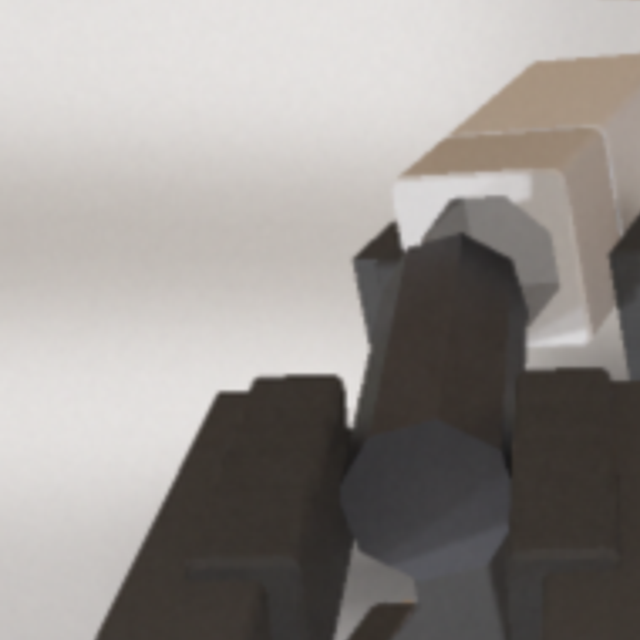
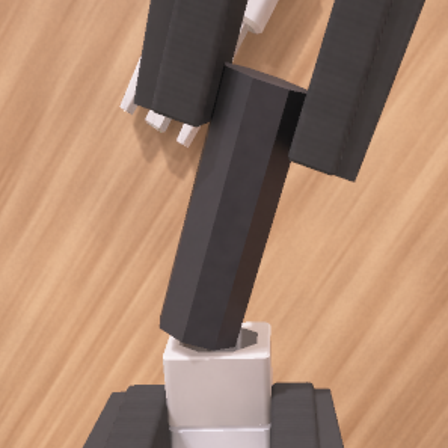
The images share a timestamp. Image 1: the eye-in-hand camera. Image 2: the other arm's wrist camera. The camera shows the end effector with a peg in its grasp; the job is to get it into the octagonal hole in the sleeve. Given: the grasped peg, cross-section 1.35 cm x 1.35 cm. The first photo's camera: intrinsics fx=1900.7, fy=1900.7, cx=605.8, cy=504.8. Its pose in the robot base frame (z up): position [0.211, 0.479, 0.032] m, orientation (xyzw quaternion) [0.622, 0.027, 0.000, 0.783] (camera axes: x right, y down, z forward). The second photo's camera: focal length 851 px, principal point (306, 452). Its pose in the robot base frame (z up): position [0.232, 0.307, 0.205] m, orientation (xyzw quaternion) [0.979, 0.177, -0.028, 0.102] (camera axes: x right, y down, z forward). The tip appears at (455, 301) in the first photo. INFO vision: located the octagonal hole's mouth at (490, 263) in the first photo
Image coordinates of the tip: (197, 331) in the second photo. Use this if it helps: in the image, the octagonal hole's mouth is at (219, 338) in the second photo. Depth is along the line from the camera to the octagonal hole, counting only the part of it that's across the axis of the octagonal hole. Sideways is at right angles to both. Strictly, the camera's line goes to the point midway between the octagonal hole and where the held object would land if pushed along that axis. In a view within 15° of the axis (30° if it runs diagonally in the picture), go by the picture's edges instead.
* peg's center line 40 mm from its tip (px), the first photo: (431, 483)
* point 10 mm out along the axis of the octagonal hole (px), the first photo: (454, 301)
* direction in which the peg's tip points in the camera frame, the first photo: [-0.02, -0.46, 0.89]
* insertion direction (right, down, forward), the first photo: [0.29, -0.47, 0.83]
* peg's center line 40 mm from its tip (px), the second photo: (261, 99)
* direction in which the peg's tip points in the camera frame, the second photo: [-0.31, 0.84, 0.45]
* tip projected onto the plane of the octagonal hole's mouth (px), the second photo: (198, 344)
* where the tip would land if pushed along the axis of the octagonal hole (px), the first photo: (463, 292)
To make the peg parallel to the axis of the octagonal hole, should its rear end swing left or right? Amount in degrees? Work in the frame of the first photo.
left, 12°
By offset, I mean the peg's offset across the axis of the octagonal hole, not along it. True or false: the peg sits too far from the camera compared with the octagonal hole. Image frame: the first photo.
True
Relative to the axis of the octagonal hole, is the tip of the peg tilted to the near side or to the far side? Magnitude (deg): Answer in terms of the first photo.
far side, 14°
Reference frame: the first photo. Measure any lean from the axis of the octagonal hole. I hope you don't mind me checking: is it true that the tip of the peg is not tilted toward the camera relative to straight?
Yes
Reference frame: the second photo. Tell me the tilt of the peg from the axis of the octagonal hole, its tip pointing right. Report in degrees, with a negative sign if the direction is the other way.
-18
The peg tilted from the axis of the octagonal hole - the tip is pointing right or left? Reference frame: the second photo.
left
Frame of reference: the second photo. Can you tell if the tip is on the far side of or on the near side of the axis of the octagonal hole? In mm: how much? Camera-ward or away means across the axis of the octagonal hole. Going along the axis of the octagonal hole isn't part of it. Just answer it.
near side, 2.6 mm
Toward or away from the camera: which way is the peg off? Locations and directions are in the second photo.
Toward the camera
